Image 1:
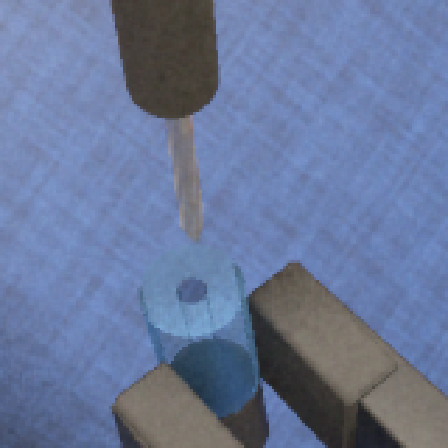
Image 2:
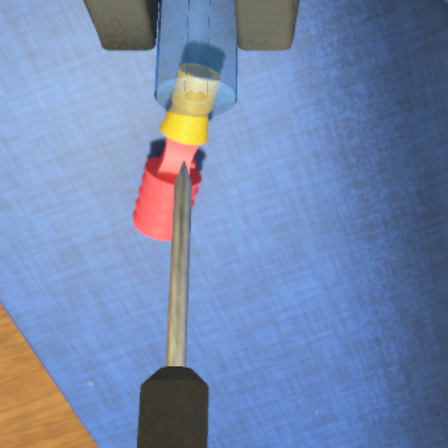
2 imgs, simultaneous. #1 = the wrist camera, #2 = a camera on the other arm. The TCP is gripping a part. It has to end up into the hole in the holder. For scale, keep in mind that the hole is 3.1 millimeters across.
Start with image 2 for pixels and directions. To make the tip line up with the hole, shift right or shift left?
Right
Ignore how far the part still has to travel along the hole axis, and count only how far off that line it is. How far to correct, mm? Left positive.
-1 mm
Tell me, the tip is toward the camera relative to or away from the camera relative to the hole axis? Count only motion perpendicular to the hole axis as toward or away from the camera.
Toward
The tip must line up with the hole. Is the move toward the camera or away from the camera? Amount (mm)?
1 mm away
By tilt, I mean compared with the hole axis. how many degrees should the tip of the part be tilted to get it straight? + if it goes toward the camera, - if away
+5.2°
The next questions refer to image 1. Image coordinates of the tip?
(195, 240)
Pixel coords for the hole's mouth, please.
(191, 290)
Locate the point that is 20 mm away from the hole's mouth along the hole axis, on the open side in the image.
(168, 189)
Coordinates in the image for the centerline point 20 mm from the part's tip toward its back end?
(181, 141)
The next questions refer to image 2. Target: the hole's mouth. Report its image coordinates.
(195, 98)
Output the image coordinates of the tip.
(184, 161)
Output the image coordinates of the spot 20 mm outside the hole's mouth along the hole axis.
(191, 232)
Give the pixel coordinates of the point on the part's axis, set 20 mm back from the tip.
(178, 302)
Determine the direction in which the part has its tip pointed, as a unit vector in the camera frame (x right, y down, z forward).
[-0.01, -0.91, 0.41]
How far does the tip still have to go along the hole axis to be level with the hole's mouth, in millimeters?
10 mm
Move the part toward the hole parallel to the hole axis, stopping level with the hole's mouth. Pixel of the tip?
(186, 94)
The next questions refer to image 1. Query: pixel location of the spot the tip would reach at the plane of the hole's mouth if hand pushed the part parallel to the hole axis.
(205, 289)
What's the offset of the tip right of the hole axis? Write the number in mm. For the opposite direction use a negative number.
1
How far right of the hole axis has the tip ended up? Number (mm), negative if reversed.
1
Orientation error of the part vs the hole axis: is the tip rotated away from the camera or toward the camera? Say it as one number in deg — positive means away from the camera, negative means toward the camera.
4.8
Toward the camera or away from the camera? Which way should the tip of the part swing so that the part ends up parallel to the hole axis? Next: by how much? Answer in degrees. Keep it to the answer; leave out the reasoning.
4.8° toward
